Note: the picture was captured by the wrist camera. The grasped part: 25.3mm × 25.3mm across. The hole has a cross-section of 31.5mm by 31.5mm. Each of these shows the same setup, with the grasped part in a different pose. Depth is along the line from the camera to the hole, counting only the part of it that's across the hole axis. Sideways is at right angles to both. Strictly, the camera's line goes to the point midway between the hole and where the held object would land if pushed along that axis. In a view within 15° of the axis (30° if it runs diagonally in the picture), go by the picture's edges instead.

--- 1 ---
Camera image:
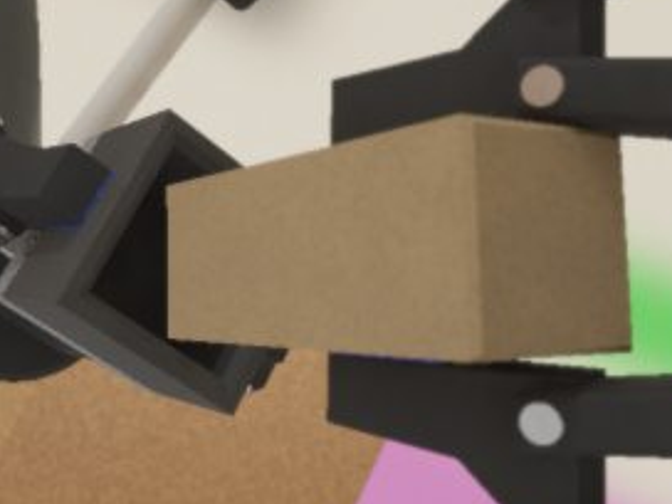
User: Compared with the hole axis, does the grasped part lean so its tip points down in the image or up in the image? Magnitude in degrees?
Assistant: down, 2°

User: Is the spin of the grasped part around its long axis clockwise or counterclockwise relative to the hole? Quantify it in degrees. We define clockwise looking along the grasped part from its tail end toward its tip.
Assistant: counterclockwise, 31°

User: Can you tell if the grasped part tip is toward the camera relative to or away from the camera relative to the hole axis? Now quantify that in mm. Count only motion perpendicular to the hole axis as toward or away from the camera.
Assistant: toward, 0.1 mm

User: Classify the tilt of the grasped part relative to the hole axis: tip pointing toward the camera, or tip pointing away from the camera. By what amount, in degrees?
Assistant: toward, 1°
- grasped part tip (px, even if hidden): (230, 262)
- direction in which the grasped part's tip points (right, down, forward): [-0.47, 0.09, 0.88]

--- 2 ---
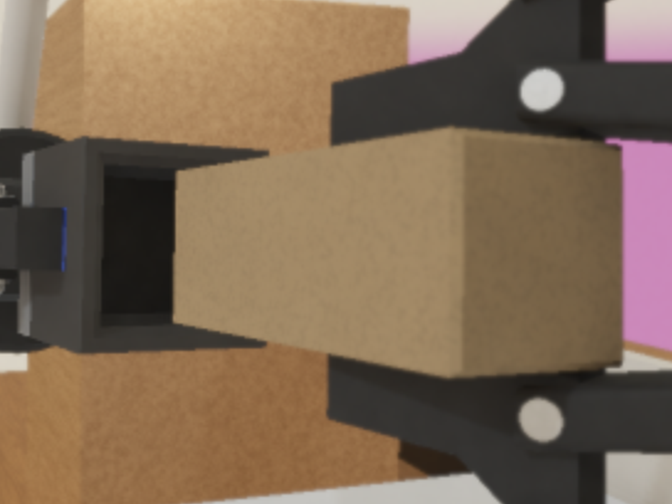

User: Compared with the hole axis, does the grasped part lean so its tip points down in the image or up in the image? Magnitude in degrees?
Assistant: 0°

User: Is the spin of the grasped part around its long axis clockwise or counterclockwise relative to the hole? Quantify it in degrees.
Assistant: 0°

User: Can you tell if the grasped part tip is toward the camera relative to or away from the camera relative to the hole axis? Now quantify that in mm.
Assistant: 0.0 mm

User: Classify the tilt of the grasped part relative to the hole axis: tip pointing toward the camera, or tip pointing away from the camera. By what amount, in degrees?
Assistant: 0°
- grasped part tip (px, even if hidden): (238, 247)
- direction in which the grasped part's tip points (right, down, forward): [-0.43, 0.03, 0.90]

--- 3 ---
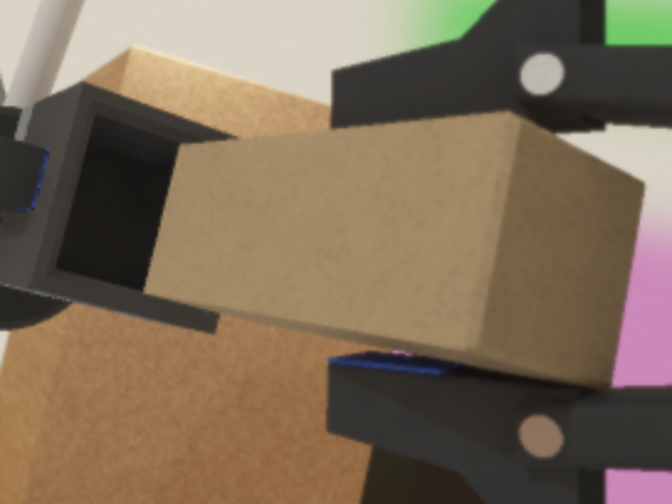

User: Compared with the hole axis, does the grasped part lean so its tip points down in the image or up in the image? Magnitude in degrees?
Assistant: up, 2°

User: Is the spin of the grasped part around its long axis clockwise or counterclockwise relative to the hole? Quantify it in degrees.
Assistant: 0°

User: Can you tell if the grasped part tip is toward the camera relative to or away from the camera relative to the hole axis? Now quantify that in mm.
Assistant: away, 1.2 mm

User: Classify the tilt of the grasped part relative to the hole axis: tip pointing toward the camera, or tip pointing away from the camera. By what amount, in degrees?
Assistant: toward, 6°
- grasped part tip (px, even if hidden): (220, 237)
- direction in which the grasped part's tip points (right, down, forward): [-0.53, -0.01, 0.85]

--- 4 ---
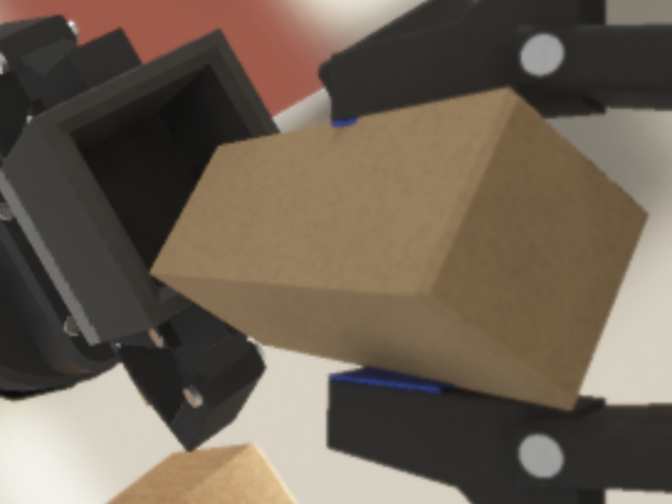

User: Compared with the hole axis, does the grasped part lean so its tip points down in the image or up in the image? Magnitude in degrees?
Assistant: up, 11°

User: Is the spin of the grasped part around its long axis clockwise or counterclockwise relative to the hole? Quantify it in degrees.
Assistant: counterclockwise, 31°
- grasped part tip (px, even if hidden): (238, 246)
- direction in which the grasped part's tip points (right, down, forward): [-0.43, 0.03, 0.90]

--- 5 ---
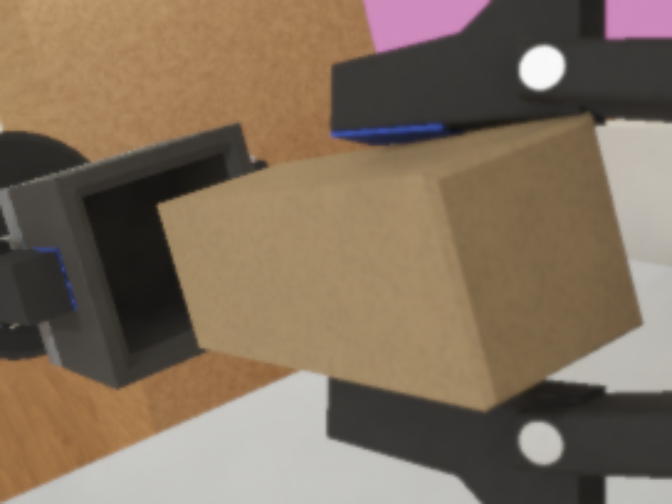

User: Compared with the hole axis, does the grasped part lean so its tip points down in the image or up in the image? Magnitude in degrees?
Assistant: 0°

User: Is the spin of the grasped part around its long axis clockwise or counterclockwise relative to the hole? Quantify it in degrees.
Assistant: 0°

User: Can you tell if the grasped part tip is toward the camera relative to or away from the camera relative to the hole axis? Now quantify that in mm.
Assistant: away, 1.4 mm

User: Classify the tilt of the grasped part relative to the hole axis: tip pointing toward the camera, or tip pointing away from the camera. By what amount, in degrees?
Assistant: 0°
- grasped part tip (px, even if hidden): (238, 253)
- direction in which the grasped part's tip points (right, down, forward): [-0.43, 0.04, 0.90]

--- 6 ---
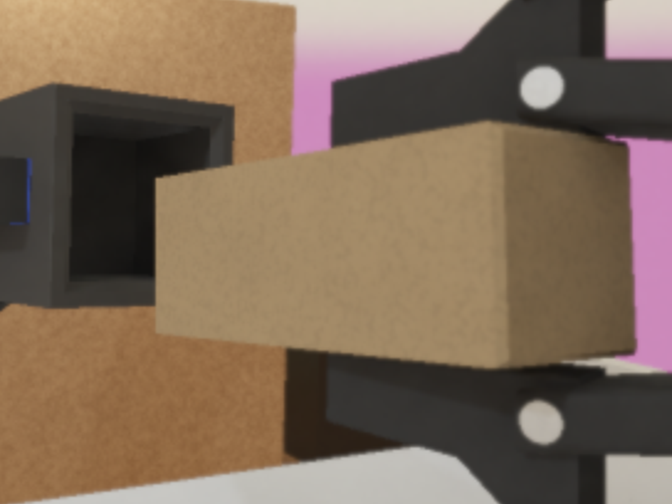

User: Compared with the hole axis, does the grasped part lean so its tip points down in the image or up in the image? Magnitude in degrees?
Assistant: down, 2°

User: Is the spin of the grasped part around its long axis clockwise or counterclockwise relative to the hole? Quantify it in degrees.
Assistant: 0°

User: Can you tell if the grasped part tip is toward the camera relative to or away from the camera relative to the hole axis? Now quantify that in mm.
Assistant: toward, 0.6 mm

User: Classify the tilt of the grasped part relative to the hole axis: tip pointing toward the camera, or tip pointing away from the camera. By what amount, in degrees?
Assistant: 0°
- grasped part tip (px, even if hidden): (214, 256)
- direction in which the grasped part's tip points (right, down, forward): [-0.55, 0.06, 0.83]

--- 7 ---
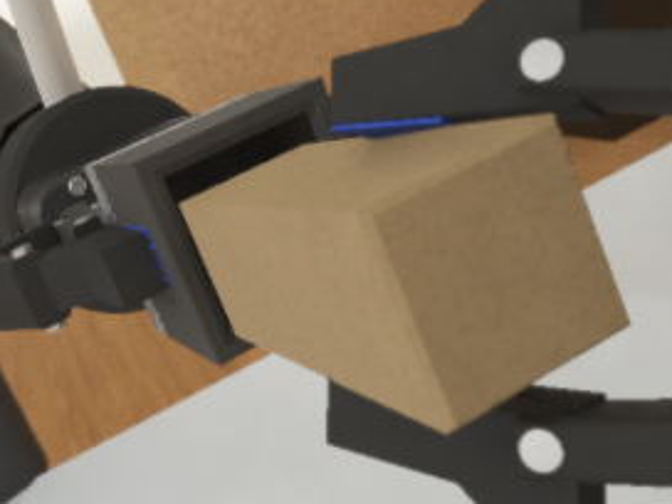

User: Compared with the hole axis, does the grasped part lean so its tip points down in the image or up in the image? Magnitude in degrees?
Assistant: down, 1°

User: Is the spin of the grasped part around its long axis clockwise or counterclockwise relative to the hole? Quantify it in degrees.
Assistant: 0°

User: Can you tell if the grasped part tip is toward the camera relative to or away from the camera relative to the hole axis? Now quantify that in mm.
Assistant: toward, 4.2 mm

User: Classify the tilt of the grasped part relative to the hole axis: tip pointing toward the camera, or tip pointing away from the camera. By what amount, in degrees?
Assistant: away, 2°
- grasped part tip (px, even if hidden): (268, 239)
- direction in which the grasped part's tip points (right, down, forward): [-0.27, -0.02, 0.96]
